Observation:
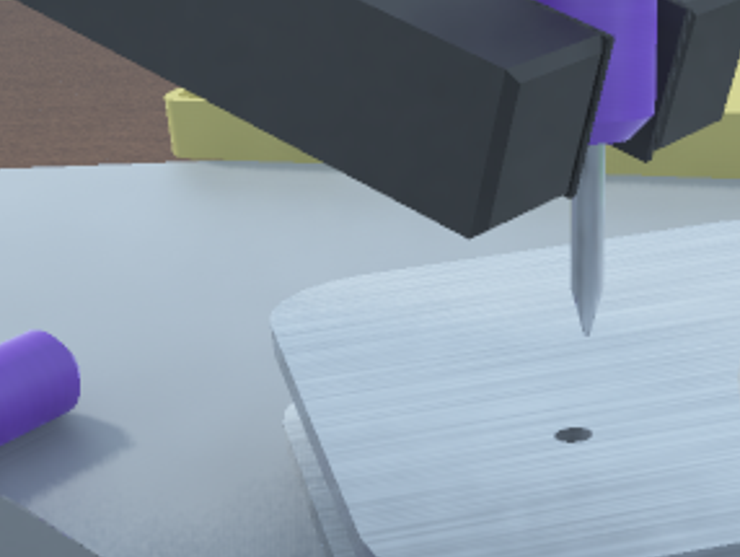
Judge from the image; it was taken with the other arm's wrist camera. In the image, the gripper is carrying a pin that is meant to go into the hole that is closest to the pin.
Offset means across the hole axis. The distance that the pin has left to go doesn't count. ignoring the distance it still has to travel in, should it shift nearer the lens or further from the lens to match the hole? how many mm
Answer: further from the lens, 1 mm
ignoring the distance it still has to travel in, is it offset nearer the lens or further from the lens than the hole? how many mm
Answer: nearer the lens, 1 mm
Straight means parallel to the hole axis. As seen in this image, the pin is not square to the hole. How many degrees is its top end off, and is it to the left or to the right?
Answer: 3.6 degrees, to the right
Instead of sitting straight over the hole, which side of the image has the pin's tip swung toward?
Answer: Left
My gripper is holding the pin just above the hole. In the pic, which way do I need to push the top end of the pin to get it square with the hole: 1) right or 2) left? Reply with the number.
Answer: 2
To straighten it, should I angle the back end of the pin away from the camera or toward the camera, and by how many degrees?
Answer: Toward the camera, 4.2 degrees
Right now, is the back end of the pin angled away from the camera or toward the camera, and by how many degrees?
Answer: Away from the camera, 4.2 degrees
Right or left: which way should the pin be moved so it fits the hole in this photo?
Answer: left
